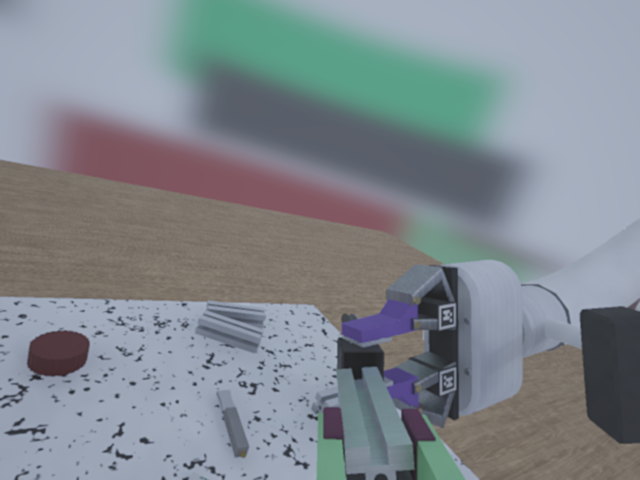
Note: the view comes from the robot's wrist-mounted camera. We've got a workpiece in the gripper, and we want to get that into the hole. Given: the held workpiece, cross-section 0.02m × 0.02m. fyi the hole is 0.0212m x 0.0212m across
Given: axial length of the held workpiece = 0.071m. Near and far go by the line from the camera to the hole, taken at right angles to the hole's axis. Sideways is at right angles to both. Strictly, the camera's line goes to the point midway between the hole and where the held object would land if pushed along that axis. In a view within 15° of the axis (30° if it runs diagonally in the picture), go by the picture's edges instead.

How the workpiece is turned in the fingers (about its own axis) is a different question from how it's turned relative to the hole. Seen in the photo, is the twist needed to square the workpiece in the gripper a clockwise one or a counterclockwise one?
It's a clockwise twist.
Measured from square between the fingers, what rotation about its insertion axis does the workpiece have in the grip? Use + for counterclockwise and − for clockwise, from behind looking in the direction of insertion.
5°
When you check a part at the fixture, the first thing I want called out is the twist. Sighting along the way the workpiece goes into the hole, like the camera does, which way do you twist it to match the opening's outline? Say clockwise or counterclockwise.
clockwise
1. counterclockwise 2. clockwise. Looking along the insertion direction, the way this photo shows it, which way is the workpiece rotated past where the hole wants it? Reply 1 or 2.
1
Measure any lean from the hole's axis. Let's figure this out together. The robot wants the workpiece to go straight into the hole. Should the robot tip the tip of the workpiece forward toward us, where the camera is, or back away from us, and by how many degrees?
Forward toward us, 3 degrees.
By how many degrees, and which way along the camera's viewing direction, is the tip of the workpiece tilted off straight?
3° away from the camera
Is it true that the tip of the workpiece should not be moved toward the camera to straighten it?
No
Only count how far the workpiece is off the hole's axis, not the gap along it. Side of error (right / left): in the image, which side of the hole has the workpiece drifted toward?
Left
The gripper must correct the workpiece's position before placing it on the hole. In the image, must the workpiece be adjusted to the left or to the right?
To the right
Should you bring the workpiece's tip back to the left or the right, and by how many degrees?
The left, 2°
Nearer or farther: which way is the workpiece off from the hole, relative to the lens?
Nearer
